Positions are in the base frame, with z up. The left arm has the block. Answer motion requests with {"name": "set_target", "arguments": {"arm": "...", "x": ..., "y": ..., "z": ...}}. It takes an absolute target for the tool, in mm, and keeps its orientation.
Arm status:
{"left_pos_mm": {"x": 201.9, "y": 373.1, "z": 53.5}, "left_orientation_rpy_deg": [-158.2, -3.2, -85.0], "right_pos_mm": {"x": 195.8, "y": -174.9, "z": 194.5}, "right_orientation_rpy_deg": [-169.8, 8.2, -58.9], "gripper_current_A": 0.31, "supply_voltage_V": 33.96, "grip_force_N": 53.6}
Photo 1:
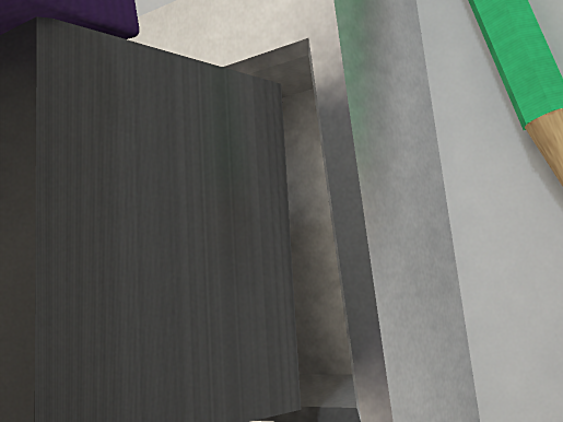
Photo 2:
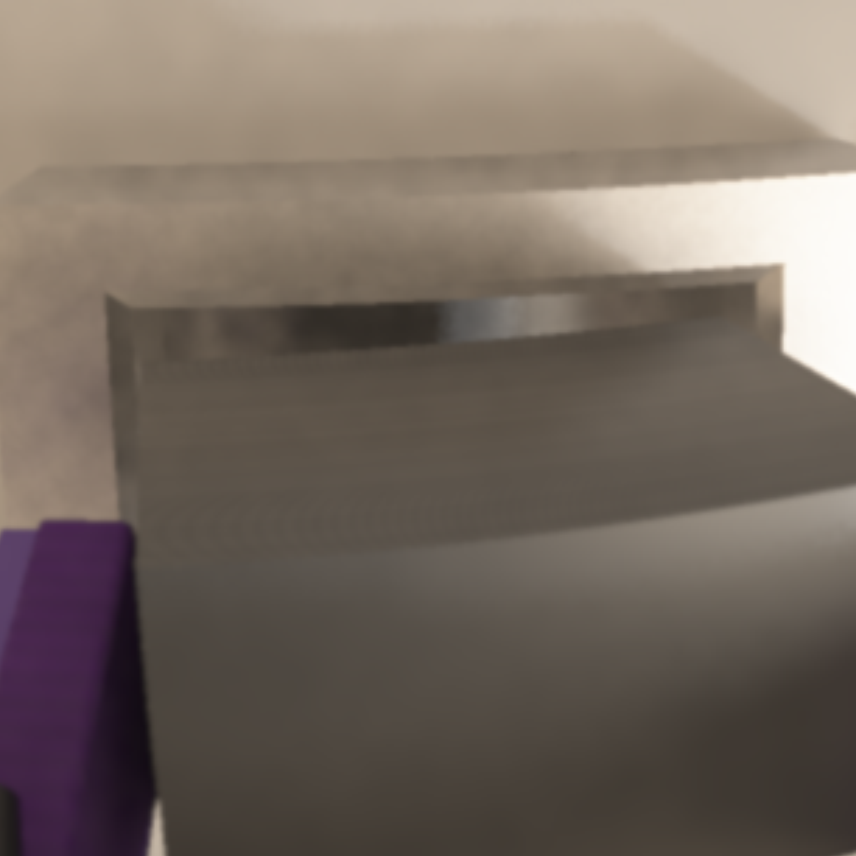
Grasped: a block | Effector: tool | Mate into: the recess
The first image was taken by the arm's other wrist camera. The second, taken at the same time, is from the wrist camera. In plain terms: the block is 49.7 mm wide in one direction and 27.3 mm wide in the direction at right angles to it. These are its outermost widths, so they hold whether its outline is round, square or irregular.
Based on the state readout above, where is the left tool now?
{"x": 201.9, "y": 373.1, "z": 53.5}
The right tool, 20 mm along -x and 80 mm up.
{"name": "set_target", "arguments": {"arm": "right", "x": 175.8, "y": -174.9, "z": 274.5}}
